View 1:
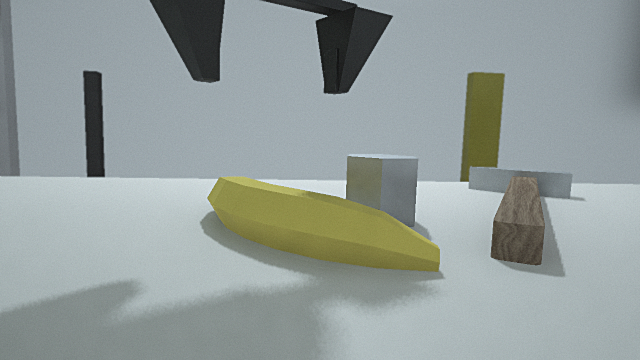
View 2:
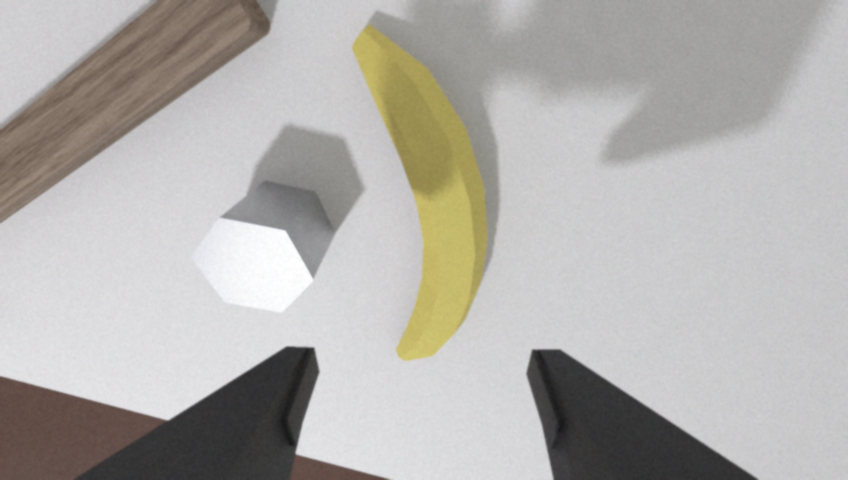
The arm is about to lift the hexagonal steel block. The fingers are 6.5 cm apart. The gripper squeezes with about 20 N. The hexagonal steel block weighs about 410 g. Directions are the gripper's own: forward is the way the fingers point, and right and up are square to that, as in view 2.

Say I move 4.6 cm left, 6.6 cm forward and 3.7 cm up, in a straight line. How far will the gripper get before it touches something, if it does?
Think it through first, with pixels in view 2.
Path of the gripper's tip: [423, 359] to [315, 173]
Height above the table: 7.3 cm to 0.8 cm
After 4.8 cm, a finger hits the hexagonal steel block at [270, 256].
Answer: About 4.8 cm

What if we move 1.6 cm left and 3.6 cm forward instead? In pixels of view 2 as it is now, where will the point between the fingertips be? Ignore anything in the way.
[382, 287]

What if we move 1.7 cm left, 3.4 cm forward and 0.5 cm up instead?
[379, 279]

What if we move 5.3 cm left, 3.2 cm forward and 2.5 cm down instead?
[300, 339]

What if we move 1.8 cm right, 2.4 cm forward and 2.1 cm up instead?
[476, 259]

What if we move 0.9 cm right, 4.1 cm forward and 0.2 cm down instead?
[444, 283]

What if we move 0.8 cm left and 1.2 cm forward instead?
[399, 331]

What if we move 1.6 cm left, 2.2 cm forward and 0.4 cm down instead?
[380, 317]

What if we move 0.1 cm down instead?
[423, 361]
